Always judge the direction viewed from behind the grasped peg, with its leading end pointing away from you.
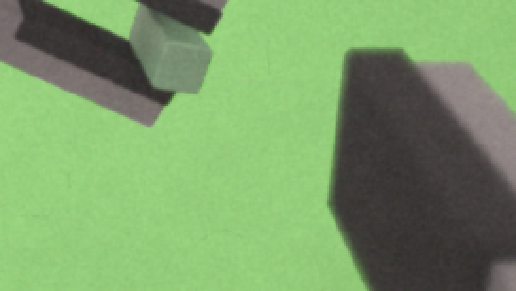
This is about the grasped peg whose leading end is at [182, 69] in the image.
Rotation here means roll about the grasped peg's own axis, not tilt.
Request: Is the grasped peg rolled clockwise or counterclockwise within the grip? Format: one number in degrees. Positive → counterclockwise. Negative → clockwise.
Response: -13
